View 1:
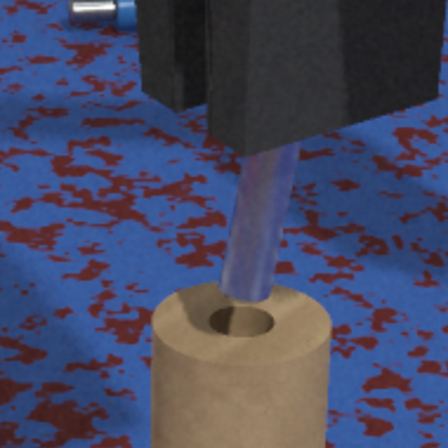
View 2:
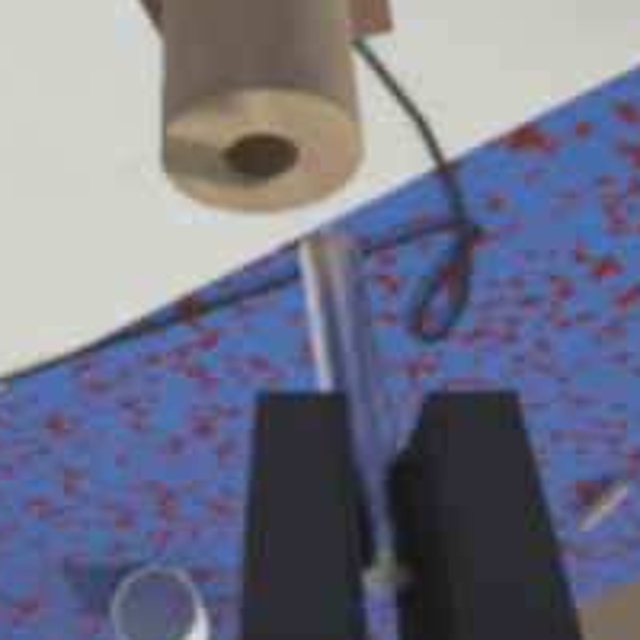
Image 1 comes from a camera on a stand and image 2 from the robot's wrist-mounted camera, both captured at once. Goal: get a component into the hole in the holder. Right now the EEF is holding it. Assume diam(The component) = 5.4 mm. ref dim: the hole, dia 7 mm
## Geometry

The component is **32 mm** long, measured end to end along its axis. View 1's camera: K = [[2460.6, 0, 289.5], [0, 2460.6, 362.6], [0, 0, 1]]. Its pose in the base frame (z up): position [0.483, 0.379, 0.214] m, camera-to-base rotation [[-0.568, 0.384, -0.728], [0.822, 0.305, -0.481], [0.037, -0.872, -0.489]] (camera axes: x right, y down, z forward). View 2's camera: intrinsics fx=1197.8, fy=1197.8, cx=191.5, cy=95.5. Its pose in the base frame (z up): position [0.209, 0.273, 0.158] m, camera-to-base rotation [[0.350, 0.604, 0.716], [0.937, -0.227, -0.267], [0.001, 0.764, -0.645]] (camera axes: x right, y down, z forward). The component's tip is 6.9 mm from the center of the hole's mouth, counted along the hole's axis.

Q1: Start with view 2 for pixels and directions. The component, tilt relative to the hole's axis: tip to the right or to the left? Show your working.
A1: Tip at (328, 243)
30 mm back along its center line: (381, 550)
If it were straight, that would be at (358, 577)
The difference has a component of 23.3 px to the right
At about 13.53 px/mm, that's 23.3 / 13.53 = 1.7 mm
Its tail end leans asin(1.7 / 30) = 3° that way, so its tip points to the left
So: left
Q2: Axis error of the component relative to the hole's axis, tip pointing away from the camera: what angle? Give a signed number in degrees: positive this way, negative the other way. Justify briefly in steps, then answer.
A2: If it were straight, the component would be seen about 57° from end-on
It's seen about 49° from end-on
Its tail end leans 57 - 49 = 8° nearer to the camera, so its tip points further from the camera
So: 8
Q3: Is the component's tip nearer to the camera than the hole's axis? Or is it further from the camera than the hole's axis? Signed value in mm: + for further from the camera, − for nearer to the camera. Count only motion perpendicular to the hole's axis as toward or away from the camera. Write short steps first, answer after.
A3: View 2: tip at (328, 243), hole at (261, 156)
View 1: tip at (243, 296), hole at (241, 321)
Let g be the gap along the axis, d the offset away from view 2's camera, and s the offset to the right in view 2
s ≈ 5.6 mm
In view 2 it looks 8.3 mm out along the axis: 0.8 g + 0.6 d - 0.02 s = 8.3
In view 1 it looks 2.6 mm out along the axis: 0.88 g - 0.31 d - 0.36 s = 2.6
Solving: g = 6.9 mm, d = 4.8 mm
So: 4.8
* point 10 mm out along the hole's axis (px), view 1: (244, 237)
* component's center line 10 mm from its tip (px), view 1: (260, 207)
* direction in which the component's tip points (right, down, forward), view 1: [-0.19, 0.88, 0.43]
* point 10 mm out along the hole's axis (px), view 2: (266, 247)
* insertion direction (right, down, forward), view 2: [0.00, -0.76, 0.65]
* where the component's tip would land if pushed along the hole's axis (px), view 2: (323, 182)
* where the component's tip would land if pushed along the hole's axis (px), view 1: (241, 355)
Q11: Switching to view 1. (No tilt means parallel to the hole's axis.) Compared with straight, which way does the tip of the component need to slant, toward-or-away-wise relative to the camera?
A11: Away from the camera
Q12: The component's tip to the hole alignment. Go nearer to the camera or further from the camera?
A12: further
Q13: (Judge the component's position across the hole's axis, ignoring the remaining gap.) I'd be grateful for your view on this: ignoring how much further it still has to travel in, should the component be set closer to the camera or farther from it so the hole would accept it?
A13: farther
